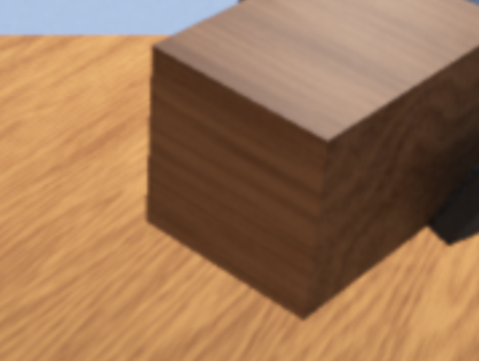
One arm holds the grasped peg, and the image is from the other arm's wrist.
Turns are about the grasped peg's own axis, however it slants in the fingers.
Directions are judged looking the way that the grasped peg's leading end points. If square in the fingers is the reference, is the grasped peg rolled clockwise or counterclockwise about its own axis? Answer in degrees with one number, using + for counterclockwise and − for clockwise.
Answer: -23
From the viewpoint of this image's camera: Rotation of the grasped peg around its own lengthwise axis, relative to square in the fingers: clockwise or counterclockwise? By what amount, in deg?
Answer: Counterclockwise, 23°
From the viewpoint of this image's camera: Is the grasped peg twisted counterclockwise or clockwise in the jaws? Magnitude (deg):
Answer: Counterclockwise, 23°
